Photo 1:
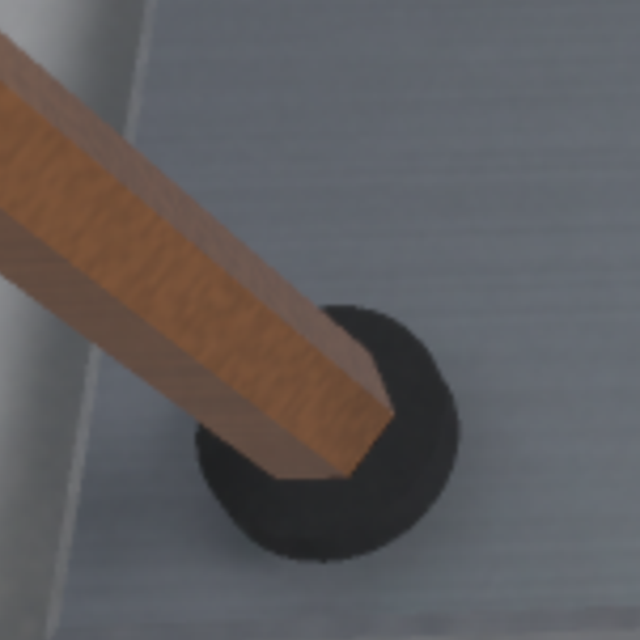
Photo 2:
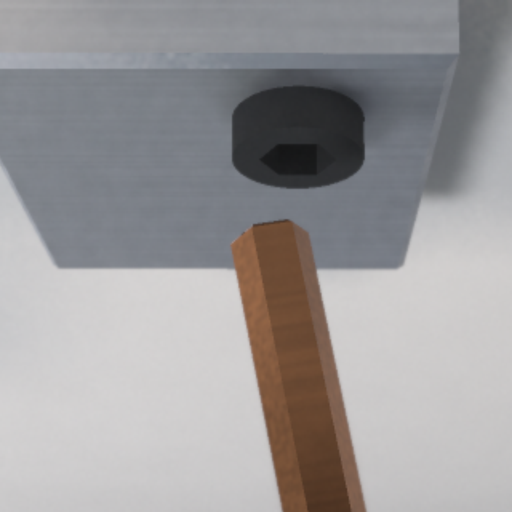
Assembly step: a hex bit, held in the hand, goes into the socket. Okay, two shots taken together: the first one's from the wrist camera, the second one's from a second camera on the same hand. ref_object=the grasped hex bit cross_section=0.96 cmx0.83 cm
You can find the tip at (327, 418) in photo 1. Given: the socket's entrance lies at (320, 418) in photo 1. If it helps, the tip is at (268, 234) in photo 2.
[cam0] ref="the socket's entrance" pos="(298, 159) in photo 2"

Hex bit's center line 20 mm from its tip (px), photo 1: (189, 307)
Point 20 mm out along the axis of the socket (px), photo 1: (250, 309)
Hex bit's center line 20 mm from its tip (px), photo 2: (300, 391)
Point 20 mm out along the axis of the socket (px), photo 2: (297, 310)
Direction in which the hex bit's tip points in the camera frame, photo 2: [-0.19, -0.96, 0.19]
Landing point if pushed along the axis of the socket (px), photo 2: (269, 142)
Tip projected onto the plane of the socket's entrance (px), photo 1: (366, 479)

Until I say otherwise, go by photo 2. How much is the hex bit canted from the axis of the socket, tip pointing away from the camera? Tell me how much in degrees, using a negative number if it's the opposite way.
0

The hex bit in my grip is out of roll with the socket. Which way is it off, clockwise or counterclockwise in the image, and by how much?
Clockwise, by 4°.

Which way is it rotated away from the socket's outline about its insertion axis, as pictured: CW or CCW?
CW

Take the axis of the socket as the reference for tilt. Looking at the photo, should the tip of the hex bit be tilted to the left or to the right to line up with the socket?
To the right.

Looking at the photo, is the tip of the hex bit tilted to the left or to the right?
To the left.

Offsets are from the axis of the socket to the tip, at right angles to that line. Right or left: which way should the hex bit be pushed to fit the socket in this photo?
It should be pushed to the right.

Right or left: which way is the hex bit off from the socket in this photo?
It's off to the left.

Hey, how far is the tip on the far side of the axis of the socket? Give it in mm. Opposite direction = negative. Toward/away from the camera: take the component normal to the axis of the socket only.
-4

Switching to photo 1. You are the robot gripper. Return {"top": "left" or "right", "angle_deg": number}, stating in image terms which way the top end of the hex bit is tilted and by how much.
{"top": "left", "angle_deg": 11}

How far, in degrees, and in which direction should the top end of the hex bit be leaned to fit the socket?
11° to the right
